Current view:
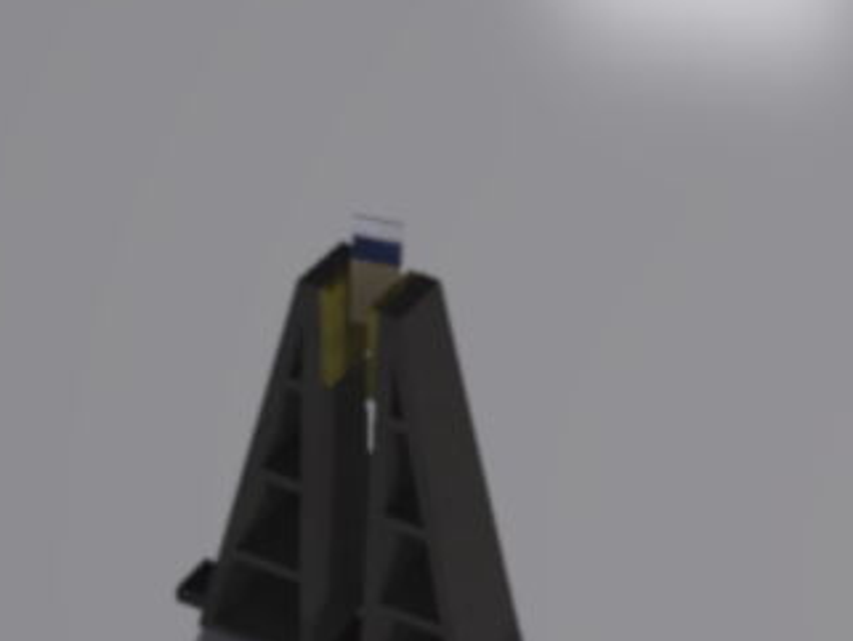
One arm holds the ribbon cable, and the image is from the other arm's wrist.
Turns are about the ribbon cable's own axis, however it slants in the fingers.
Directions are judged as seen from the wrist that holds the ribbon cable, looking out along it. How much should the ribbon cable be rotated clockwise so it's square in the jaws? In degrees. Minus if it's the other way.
-21

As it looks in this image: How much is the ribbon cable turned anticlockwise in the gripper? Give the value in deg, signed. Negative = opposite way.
21

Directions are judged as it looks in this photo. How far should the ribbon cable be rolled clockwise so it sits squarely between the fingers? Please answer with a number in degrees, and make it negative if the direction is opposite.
21

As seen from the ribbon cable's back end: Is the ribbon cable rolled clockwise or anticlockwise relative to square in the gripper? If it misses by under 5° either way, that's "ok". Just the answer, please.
clockwise
